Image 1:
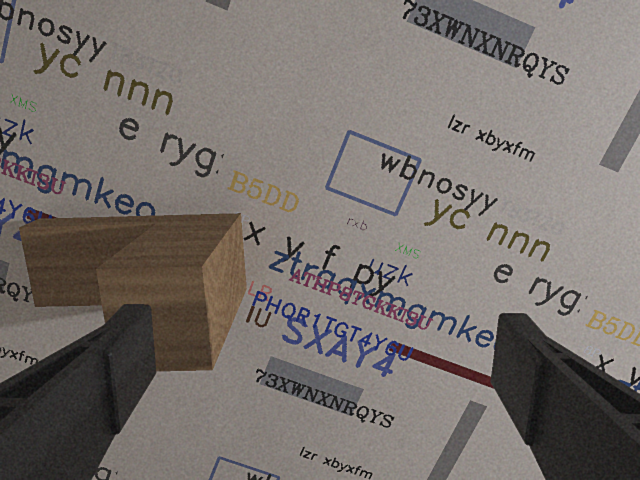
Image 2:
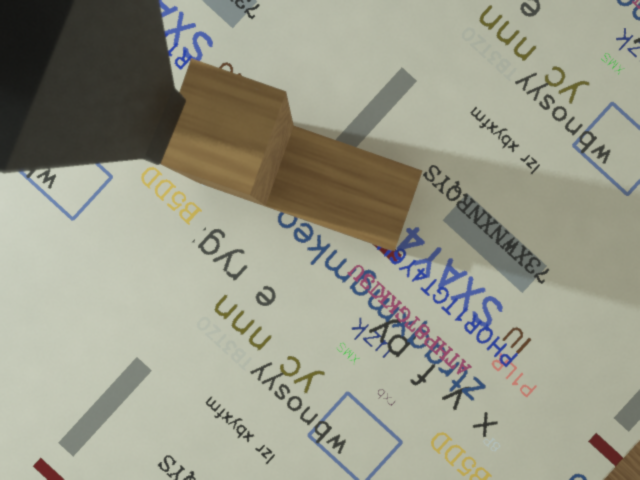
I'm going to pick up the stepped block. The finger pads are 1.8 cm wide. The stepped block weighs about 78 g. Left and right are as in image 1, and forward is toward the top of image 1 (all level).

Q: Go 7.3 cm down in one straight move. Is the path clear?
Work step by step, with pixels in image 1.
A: Path of the gripper's tip: (323, 344) to (325, 256)
Height above the table: 10.8 cm to 3.5 cm
After 3.4 cm, a finger hits the stepped block at (165, 266).
Answer: No.
